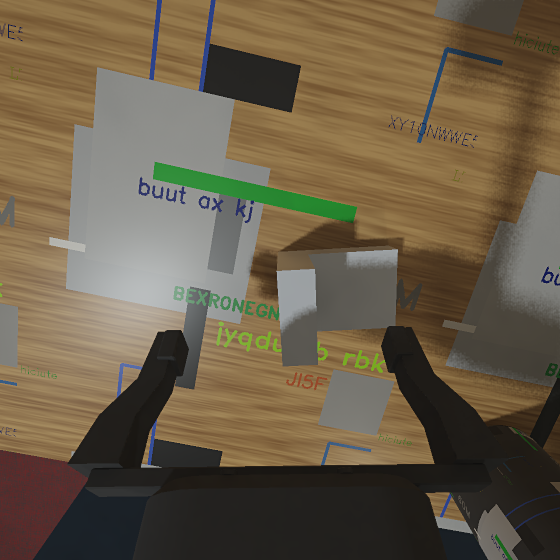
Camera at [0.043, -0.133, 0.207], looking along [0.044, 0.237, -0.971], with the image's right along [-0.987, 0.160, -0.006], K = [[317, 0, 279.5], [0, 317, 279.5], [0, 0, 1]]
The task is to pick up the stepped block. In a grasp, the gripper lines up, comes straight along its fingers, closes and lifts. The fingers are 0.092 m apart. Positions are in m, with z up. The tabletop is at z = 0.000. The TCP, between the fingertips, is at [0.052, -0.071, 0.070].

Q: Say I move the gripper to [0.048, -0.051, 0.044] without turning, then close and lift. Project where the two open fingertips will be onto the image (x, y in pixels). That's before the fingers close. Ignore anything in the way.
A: [214, 352] and [378, 350]

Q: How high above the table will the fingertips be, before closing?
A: 0.044 m

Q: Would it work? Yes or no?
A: Yes

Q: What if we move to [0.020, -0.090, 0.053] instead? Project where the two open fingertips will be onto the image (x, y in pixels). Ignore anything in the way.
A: [249, 282] and [434, 278]

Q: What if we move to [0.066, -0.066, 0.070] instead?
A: [159, 354] and [354, 351]

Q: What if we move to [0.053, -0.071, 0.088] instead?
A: [171, 358] and [395, 354]

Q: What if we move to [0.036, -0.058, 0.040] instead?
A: [234, 334] and [396, 331]

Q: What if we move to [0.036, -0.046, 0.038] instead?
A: [239, 352] and [397, 349]

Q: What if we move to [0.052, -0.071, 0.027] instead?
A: [207, 308] and [360, 306]

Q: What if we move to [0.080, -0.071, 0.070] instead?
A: [127, 348] and [323, 345]

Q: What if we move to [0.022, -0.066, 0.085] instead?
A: [246, 355] and [465, 351]
